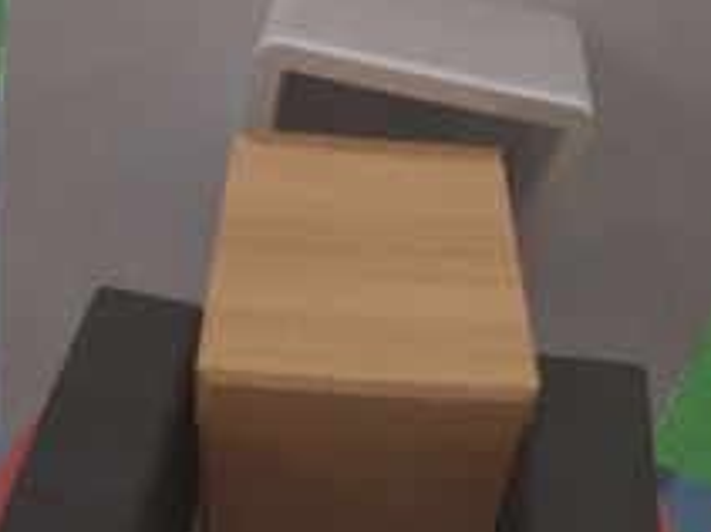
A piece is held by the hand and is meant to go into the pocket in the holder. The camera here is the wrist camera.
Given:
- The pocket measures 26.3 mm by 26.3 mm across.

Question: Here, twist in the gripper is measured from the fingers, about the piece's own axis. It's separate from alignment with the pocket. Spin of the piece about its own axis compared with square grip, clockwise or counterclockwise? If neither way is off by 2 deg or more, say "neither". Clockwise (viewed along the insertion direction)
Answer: neither
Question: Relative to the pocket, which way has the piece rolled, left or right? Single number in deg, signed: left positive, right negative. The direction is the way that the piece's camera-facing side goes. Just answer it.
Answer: 6
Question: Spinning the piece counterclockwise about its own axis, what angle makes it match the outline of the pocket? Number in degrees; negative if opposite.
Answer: -6
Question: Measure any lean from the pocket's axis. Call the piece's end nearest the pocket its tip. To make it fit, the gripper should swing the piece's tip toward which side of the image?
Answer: Right
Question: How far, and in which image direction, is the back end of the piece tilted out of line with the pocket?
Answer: 5° to the right
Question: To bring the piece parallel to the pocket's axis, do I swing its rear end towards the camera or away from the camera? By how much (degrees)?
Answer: 1 deg towards
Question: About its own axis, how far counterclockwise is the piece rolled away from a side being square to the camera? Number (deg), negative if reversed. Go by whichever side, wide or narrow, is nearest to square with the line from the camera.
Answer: -4
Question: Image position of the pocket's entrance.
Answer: (394, 212)
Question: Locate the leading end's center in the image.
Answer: (357, 234)
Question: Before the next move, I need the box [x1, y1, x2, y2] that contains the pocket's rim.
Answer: [241, 68, 566, 332]
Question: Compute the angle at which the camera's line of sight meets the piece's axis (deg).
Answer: 40
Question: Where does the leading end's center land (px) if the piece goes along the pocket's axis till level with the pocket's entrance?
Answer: (358, 227)
